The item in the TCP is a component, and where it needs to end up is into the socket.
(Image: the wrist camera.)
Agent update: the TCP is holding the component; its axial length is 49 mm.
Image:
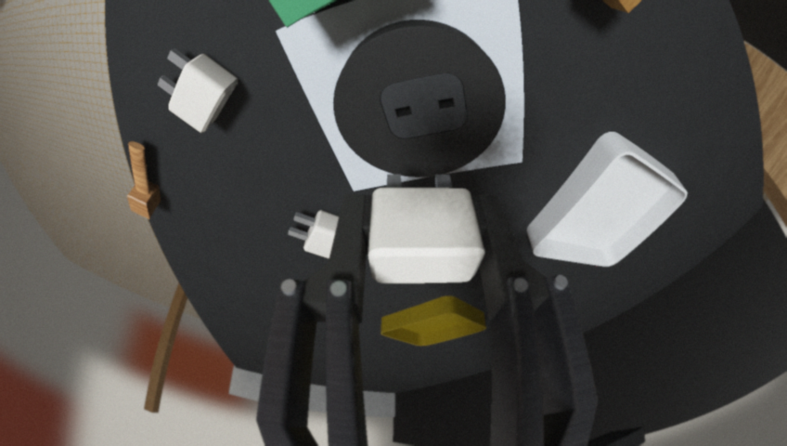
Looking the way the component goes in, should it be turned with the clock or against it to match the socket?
Against it
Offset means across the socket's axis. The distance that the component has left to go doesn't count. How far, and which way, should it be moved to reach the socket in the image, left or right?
7 mm right
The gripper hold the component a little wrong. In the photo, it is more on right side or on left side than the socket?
Left side
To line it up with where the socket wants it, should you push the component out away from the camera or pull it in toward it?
Pull in
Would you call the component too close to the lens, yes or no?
No
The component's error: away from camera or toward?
Away from the camera.
